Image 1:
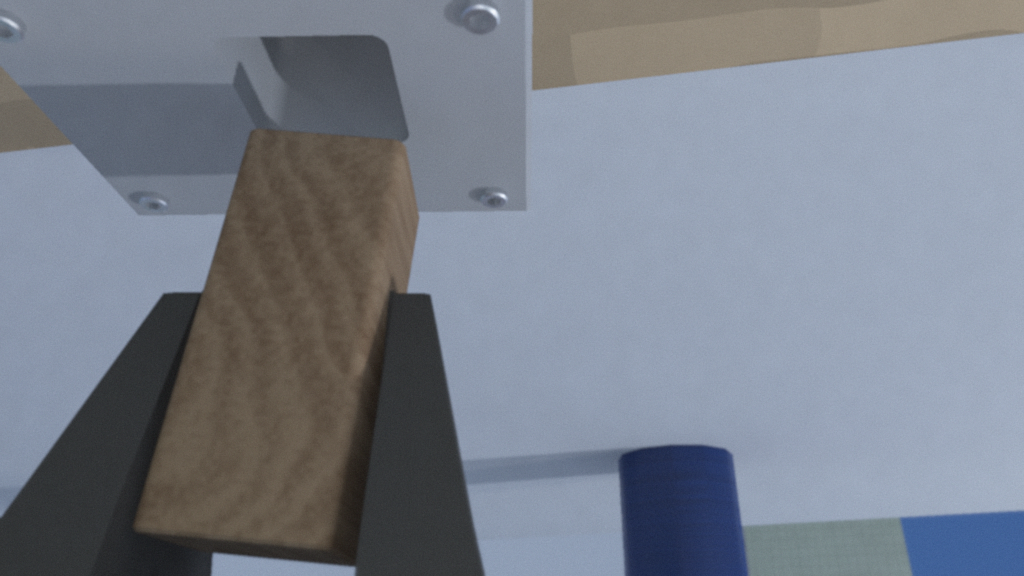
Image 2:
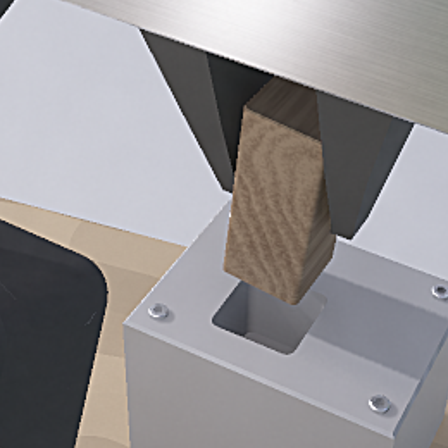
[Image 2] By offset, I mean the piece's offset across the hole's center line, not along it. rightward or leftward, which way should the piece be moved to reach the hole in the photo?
leftward
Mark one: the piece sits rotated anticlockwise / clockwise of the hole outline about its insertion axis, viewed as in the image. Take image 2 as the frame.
clockwise
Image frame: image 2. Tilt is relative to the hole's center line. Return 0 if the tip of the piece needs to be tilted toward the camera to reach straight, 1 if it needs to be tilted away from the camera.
0
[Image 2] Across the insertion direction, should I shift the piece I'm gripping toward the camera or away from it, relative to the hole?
I should shift it toward the camera.
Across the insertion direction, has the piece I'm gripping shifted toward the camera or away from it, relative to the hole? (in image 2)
It has shifted away from the camera.
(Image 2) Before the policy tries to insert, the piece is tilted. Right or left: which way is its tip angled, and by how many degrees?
Left, 4.5 degrees
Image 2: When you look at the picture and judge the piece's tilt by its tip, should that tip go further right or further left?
The tip should go further right.
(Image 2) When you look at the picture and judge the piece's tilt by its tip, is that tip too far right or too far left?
The tip is too far left.
